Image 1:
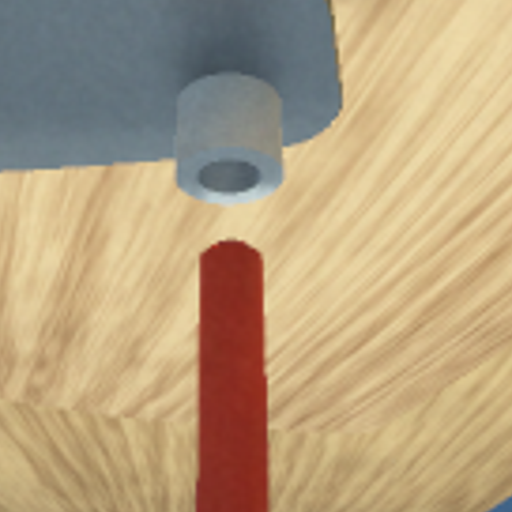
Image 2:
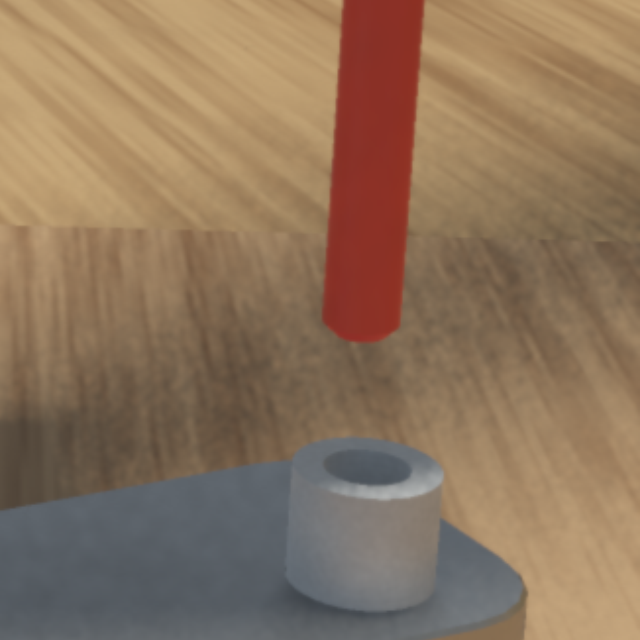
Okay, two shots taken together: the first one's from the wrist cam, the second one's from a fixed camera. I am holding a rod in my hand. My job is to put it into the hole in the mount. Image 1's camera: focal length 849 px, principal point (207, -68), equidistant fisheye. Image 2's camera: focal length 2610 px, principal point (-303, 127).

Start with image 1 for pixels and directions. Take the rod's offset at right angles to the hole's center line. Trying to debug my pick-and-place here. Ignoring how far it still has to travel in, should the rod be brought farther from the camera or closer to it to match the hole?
Farther
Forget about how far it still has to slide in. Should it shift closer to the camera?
No
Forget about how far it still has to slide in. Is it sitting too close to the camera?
Yes
